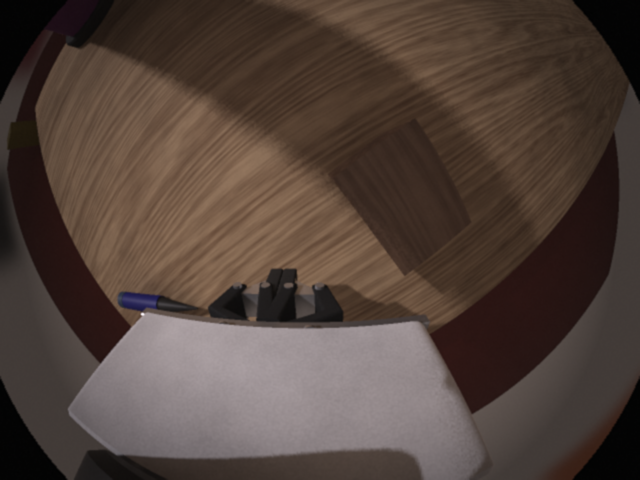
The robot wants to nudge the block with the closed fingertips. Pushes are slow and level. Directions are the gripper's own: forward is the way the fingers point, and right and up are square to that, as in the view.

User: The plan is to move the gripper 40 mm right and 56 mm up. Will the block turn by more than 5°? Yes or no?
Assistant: Yes

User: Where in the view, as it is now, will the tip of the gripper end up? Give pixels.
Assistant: (354, 185)

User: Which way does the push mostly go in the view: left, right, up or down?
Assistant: up

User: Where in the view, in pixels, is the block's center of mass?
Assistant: (395, 194)

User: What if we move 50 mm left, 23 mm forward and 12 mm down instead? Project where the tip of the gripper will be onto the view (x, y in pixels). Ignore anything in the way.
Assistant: (226, 278)

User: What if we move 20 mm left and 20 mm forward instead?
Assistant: (260, 266)

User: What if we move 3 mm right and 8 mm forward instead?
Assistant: (291, 274)

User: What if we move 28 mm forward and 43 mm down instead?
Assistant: (294, 309)
